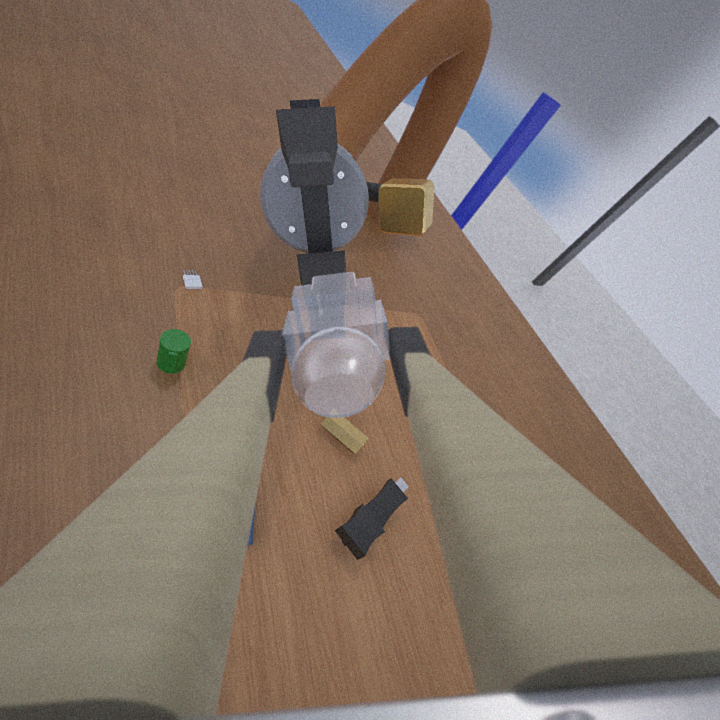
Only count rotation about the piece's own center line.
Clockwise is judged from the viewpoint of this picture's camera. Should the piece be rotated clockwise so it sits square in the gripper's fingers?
Yes
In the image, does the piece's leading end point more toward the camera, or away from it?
Away
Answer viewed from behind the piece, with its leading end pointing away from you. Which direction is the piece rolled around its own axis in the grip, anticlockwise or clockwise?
Anticlockwise
